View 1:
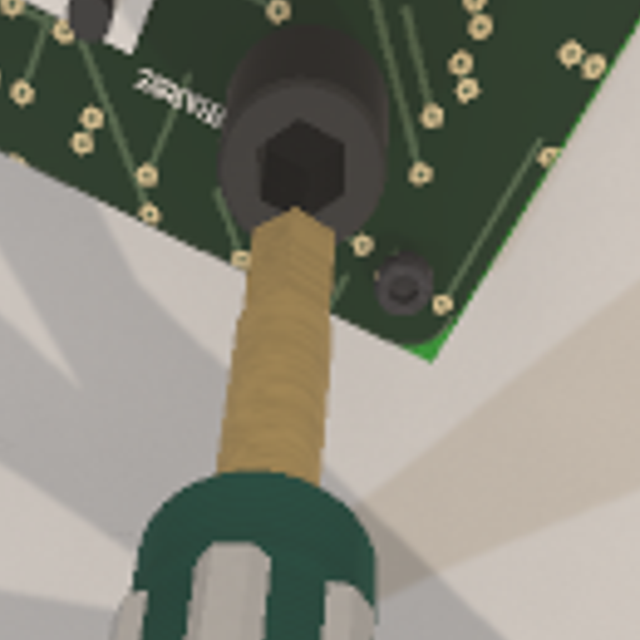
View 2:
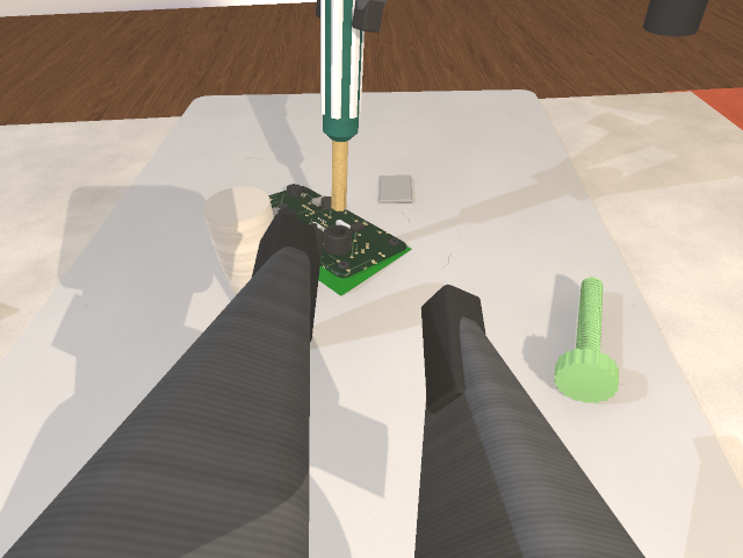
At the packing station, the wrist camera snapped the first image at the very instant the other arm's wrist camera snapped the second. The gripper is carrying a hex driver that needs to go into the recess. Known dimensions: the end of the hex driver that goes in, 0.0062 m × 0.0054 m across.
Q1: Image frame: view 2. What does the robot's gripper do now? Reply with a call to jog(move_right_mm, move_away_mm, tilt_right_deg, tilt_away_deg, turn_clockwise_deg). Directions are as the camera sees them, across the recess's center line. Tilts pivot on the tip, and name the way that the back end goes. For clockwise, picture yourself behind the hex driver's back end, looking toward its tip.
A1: jog(0.0, 0.0, 1, 1, -6)
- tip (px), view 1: (293, 250)
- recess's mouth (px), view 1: (301, 171)
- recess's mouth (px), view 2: (337, 231)
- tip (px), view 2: (338, 208)
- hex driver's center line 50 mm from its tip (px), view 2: (341, 85)
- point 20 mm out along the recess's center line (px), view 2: (339, 188)
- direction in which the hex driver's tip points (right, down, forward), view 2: [-0.05, 0.81, 0.59]
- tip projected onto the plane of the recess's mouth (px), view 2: (337, 231)
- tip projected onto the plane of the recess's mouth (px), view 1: (301, 171)
